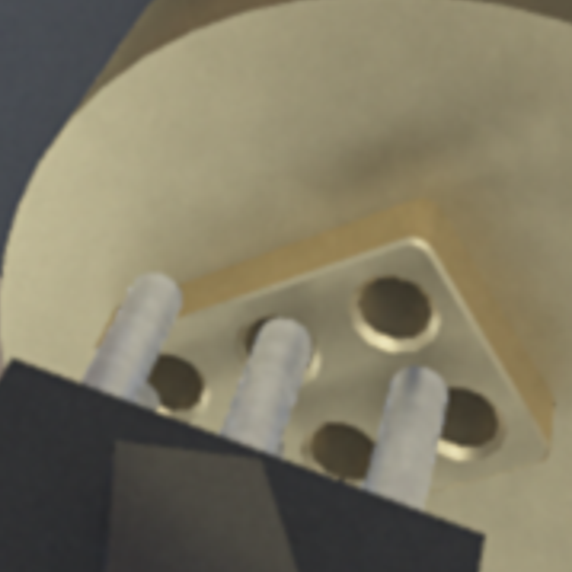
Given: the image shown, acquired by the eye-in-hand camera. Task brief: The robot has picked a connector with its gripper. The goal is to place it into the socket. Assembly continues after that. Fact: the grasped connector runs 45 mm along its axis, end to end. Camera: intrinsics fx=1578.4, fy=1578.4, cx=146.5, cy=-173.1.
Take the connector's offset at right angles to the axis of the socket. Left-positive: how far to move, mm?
-3 mm
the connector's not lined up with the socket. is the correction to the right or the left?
to the right
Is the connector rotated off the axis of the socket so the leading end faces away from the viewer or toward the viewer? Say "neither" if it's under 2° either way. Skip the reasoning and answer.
neither
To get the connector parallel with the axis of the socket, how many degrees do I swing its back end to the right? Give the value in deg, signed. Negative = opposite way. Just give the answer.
0.9
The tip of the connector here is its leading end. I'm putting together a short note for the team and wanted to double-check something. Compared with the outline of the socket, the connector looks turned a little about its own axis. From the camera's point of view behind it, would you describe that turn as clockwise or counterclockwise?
Clockwise
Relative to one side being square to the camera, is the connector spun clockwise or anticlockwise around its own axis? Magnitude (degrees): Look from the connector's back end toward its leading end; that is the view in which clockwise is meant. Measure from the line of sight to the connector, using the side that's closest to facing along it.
Anticlockwise, 4.4°
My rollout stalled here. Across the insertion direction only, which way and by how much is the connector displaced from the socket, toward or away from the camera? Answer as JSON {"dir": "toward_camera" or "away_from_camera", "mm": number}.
{"dir": "toward_camera", "mm": 2}
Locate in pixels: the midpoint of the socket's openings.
[310, 405]
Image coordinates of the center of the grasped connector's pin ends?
[272, 394]
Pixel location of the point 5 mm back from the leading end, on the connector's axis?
[258, 431]
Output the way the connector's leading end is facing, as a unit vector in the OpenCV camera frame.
[0.31, -0.32, 0.89]
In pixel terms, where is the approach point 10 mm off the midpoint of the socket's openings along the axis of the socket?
[286, 483]
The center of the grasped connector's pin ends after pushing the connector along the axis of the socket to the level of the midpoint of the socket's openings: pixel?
[278, 376]
